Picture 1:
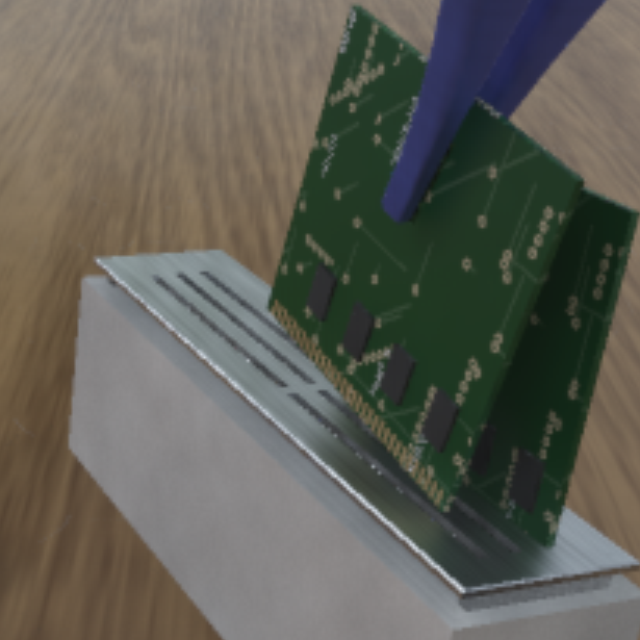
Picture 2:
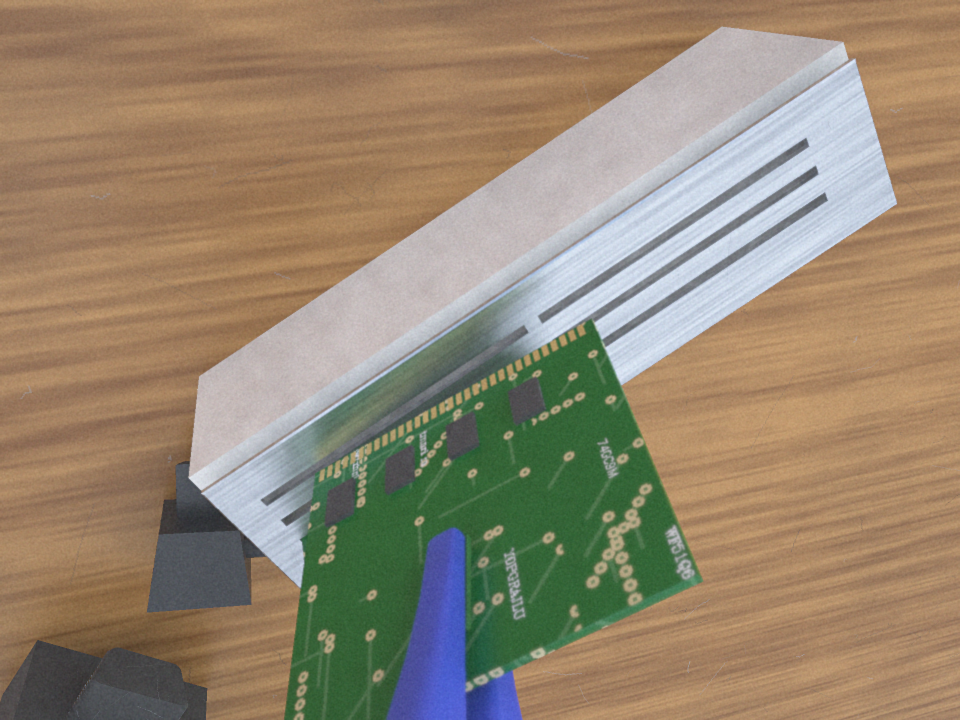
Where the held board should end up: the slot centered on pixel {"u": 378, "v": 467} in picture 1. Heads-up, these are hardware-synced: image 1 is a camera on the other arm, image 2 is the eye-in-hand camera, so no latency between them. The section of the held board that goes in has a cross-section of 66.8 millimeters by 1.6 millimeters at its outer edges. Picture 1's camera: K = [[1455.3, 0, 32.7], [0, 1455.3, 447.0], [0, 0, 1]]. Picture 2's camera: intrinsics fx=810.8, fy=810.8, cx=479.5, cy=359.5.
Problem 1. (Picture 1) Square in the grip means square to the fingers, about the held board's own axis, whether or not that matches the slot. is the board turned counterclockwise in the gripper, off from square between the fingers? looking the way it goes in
no

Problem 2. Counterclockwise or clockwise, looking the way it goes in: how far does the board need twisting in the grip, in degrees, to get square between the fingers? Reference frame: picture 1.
counterclockwise, 8.5 degrees

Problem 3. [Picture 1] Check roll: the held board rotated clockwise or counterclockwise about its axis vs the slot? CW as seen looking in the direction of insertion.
counterclockwise

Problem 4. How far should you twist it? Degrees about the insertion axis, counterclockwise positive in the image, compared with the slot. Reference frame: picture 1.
-2.1

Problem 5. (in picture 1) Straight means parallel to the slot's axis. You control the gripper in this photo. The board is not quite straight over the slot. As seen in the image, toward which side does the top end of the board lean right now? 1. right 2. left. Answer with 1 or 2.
1

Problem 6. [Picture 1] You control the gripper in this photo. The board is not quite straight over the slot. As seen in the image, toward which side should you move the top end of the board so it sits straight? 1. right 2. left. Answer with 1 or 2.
2

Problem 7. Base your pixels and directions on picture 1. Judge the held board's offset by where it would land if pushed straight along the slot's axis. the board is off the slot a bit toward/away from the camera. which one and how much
away, 10 mm

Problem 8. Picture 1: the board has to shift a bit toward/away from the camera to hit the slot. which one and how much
toward, 10 mm

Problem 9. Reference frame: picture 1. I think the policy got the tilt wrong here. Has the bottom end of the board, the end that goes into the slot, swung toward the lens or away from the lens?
away

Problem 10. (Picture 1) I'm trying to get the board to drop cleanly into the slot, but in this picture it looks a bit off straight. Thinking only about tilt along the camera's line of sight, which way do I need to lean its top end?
Away from the camera
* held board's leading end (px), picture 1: (350, 402)
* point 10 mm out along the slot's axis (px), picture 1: (387, 419)
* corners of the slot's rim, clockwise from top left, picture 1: (288, 395), (298, 394), (487, 554), (476, 556)
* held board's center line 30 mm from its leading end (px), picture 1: (394, 270)
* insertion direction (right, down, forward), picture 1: [-0.06, 0.89, 0.45]
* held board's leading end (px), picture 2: (449, 401)
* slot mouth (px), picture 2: (394, 416)
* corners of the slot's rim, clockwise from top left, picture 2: (262, 498), (521, 326), (526, 334), (269, 505)
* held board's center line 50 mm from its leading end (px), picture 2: (468, 590)
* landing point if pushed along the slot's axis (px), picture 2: (441, 383)
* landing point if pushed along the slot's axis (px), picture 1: (343, 438)
